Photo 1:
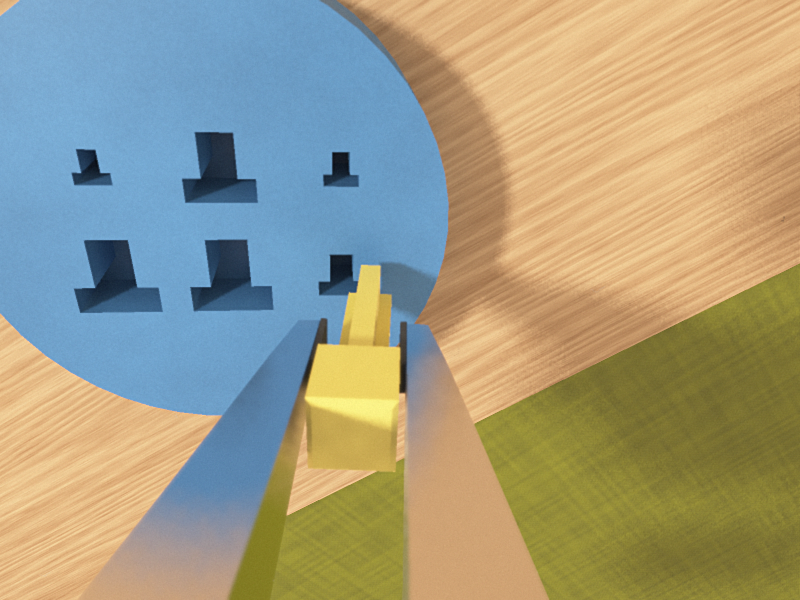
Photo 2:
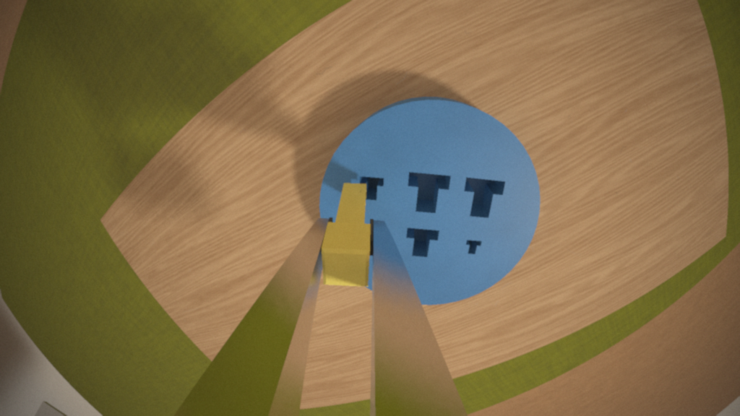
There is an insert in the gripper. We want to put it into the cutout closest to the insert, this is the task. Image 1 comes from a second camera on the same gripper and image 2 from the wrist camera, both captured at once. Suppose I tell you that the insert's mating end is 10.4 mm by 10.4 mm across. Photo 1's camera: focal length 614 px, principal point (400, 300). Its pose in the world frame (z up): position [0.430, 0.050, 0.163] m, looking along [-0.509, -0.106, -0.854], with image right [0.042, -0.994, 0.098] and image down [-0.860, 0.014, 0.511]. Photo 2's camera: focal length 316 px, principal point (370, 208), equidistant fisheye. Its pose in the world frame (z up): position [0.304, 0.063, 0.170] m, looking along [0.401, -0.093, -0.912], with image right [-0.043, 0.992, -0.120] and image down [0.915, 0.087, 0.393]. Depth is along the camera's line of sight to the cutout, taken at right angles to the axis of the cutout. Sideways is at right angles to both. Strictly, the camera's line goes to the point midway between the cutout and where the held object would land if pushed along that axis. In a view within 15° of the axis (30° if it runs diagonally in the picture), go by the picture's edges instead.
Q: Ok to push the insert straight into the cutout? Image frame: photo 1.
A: No. Tilt the insert's rear end 6° to the right and 4° further from the camera, pivoting on its tip. Move the insert 6.8 mm to the left. Then push it straight in.
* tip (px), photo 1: (370, 285)
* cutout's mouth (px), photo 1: (341, 275)
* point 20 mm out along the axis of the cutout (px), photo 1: (343, 318)
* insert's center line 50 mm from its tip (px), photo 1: (354, 413)
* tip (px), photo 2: (354, 193)
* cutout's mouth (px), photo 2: (371, 188)
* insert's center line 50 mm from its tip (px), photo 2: (346, 257)
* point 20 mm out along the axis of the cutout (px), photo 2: (365, 204)
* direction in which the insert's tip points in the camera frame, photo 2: [0.01, -0.46, 0.89]
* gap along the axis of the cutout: 6.5 mm
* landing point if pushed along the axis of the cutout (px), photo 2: (357, 189)
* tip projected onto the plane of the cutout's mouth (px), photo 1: (369, 272)

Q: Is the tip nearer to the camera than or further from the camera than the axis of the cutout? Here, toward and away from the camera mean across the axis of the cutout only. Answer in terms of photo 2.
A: further

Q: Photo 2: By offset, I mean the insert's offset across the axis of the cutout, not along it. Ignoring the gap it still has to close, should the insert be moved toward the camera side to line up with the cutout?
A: Yes

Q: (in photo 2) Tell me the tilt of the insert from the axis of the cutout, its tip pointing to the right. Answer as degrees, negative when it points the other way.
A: -7

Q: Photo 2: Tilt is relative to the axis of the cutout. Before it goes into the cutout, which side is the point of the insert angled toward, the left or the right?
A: It's angled toward the left.
